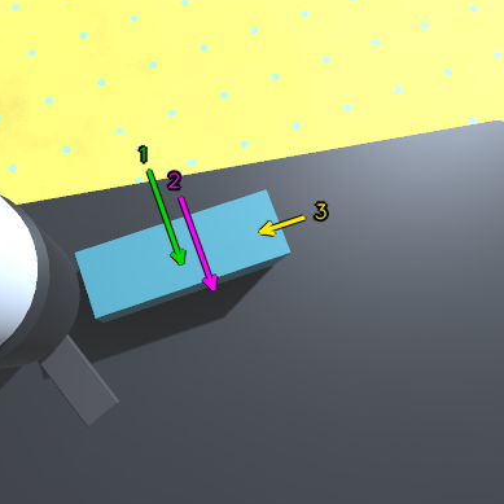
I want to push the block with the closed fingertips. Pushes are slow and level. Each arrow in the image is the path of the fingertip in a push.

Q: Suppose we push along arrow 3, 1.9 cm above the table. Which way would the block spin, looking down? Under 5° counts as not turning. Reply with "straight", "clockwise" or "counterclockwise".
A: straight

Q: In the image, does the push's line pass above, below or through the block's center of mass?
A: Through it

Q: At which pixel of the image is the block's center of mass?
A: (181, 259)

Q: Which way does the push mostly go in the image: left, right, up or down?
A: left

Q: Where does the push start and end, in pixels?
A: From (303, 217) to (261, 231)
